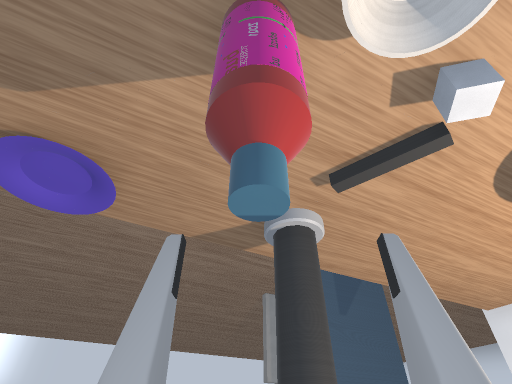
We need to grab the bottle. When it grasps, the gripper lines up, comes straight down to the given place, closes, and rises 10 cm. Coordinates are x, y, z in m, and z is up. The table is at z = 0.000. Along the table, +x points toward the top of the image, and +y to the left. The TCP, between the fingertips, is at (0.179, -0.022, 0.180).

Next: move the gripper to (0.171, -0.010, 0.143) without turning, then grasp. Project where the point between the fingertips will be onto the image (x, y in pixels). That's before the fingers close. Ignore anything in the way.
(255, 187)

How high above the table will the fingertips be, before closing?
0.143 m

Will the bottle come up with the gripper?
No

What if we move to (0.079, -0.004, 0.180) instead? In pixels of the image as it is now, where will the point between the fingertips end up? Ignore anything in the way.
(246, 309)

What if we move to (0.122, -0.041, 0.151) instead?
(302, 242)

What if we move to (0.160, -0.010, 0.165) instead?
(254, 230)

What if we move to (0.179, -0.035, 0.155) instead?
(303, 193)

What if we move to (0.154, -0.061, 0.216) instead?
(369, 336)

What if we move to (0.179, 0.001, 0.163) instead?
(231, 205)

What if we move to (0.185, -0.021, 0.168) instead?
(278, 208)

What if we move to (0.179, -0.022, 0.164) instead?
(279, 208)
